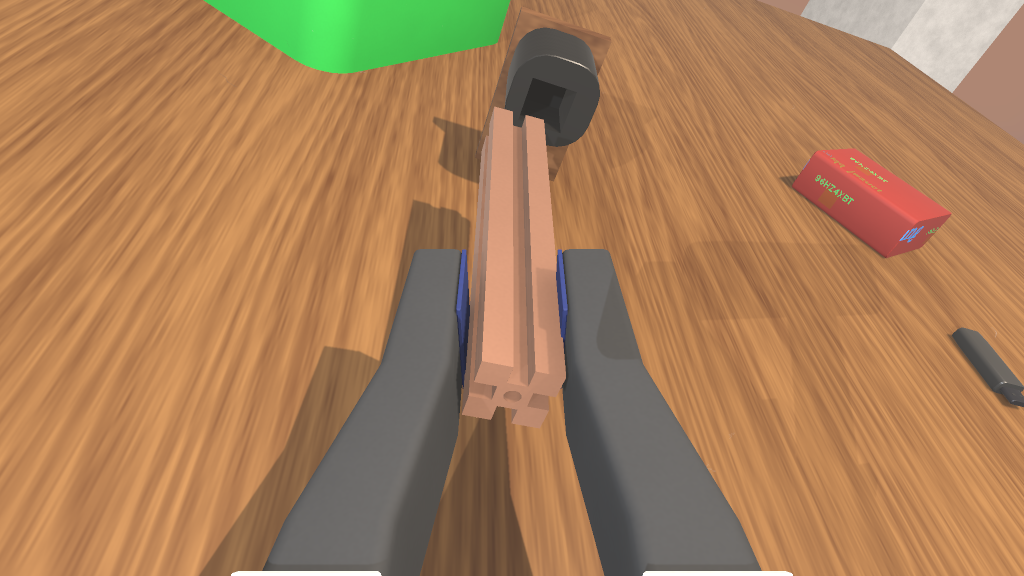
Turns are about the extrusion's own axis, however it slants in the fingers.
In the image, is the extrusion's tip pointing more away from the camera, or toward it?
away
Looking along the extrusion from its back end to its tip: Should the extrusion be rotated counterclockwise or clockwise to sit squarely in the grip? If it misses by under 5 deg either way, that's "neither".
counterclockwise
